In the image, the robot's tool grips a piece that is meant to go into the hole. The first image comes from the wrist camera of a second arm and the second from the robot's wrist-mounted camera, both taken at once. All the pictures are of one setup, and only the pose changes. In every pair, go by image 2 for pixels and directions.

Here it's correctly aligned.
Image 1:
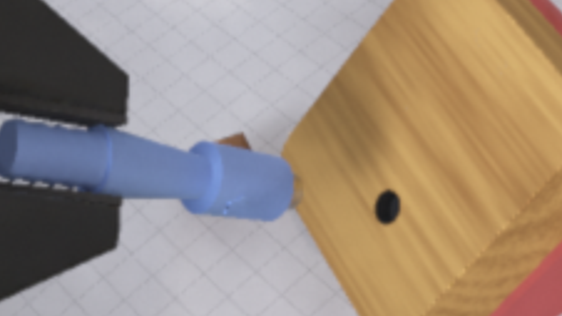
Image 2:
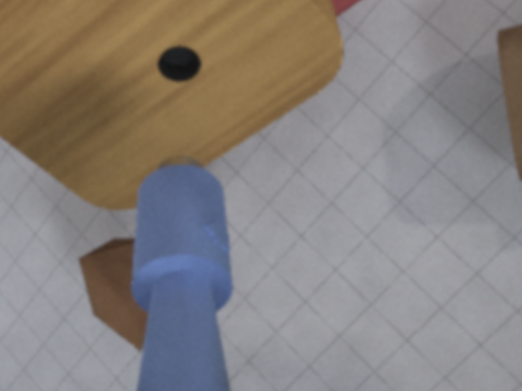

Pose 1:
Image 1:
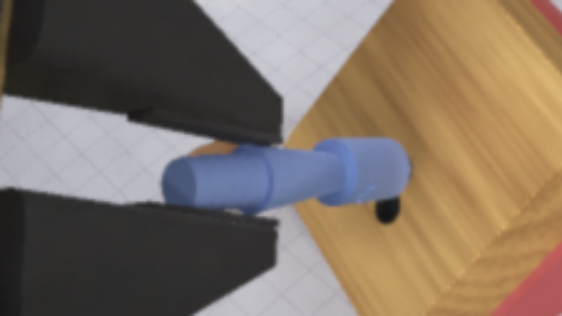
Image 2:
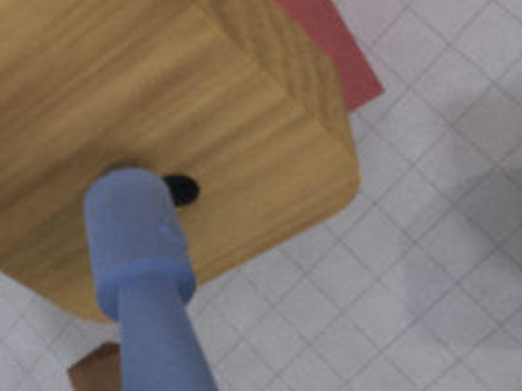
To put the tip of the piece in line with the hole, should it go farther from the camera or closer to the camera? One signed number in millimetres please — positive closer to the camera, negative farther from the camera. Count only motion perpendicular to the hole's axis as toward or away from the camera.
-4.2
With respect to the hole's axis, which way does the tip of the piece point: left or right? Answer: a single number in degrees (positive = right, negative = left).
-11
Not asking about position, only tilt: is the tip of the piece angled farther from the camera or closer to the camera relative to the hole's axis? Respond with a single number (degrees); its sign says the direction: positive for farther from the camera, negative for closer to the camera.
5
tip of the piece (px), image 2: [121, 178]
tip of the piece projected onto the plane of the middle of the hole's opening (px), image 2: [122, 169]
